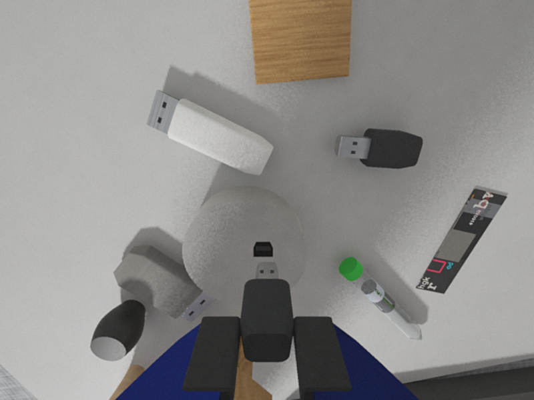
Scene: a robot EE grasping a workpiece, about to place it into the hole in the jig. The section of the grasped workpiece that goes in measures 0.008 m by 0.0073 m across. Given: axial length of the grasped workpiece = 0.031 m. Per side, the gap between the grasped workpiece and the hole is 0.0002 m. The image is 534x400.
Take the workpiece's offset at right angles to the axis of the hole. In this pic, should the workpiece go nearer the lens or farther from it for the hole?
Farther
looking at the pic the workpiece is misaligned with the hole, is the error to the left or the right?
to the right
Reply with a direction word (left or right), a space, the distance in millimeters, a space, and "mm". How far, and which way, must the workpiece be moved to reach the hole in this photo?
left 2 mm
